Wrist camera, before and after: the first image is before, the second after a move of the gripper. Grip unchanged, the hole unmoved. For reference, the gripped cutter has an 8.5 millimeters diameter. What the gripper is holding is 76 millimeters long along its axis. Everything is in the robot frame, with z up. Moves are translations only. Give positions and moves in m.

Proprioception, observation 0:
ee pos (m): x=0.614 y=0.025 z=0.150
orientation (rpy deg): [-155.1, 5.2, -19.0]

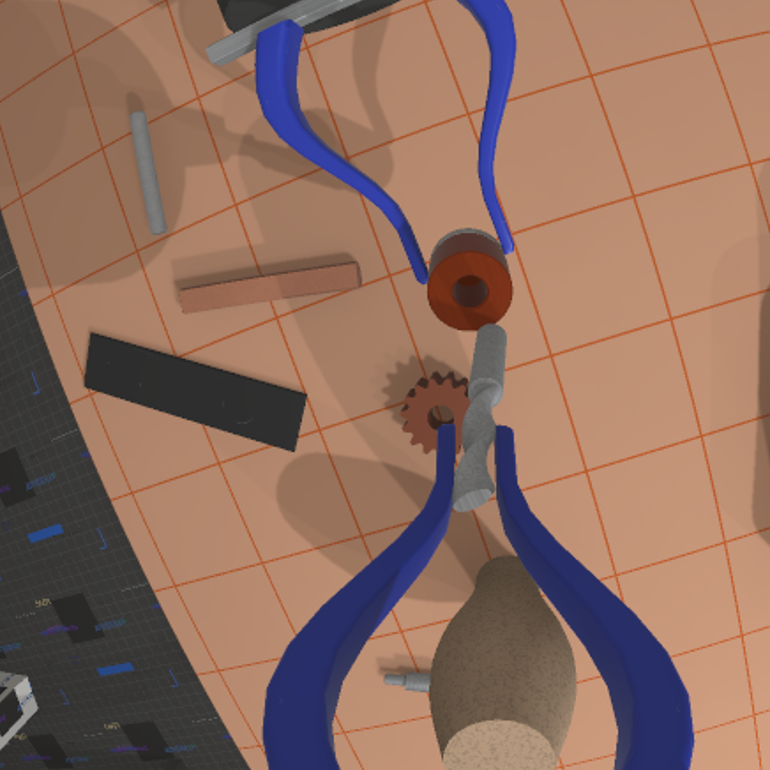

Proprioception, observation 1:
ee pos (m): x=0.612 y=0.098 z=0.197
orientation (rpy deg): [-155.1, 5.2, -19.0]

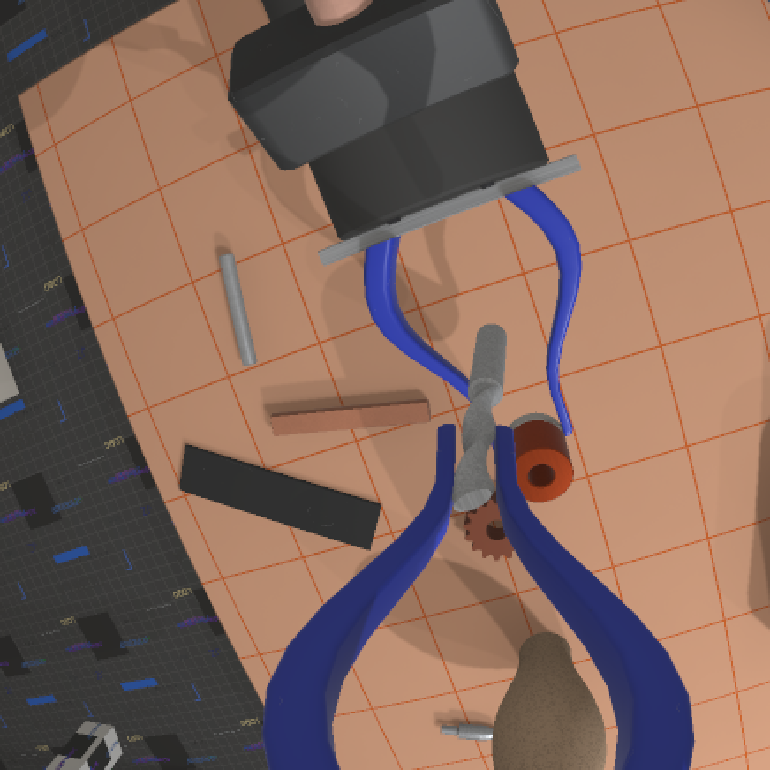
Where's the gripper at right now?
x=0.612 y=0.098 z=0.197
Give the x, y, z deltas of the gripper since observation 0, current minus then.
x=-0.002 y=0.073 z=0.047
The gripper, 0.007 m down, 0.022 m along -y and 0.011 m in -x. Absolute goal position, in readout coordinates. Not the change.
x=0.601 y=0.076 z=0.190
